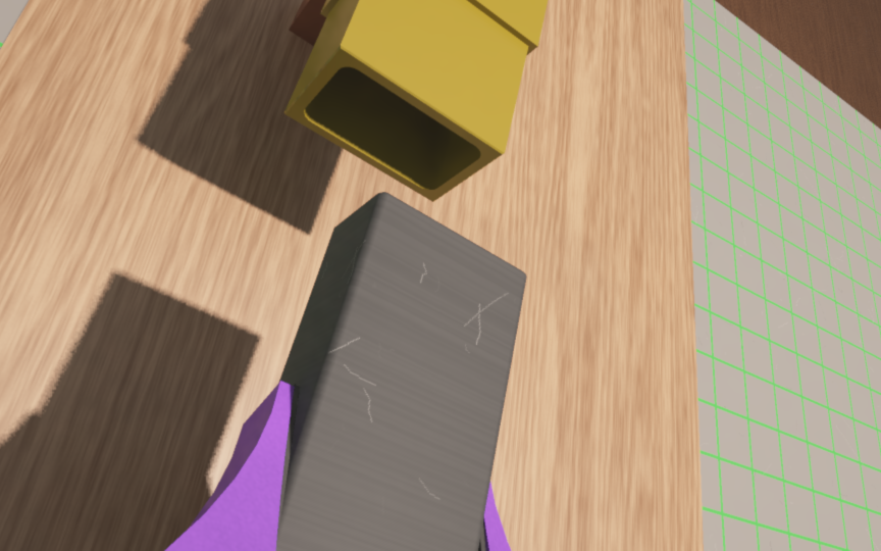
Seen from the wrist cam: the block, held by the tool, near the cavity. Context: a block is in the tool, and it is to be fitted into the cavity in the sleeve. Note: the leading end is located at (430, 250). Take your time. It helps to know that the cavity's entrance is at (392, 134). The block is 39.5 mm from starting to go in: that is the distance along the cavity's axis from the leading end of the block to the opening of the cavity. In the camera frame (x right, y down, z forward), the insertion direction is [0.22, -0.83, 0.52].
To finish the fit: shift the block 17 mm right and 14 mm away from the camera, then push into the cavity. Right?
No. That move goes the wrong way. Shift the block 17 mm left and 14 mm away from the camera. Then guide it straight in.
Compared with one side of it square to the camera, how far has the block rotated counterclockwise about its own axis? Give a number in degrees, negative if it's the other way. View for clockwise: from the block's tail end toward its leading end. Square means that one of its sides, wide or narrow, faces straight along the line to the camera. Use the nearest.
-26
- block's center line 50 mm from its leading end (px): (372, 469)
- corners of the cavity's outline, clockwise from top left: (345, 61), (486, 153), (430, 193), (299, 114)
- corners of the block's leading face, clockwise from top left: (336, 227), (384, 190), (525, 272), (469, 299)
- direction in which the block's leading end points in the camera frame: [0.22, -0.83, 0.52]
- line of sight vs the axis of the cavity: 51°
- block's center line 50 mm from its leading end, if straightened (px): (371, 468)
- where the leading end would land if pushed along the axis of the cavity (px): (465, 121)
